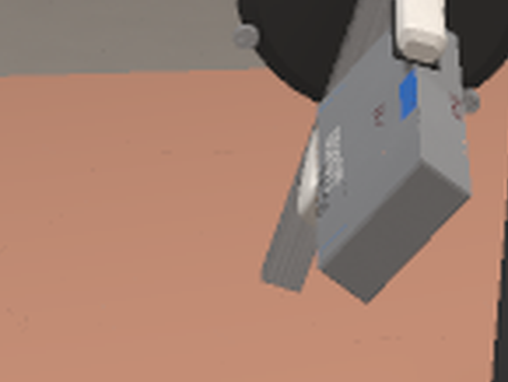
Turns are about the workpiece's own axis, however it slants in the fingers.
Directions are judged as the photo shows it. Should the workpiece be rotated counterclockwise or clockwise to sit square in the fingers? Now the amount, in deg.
21° counterclockwise
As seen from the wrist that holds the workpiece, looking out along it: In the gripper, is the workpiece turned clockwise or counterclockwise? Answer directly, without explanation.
Counterclockwise
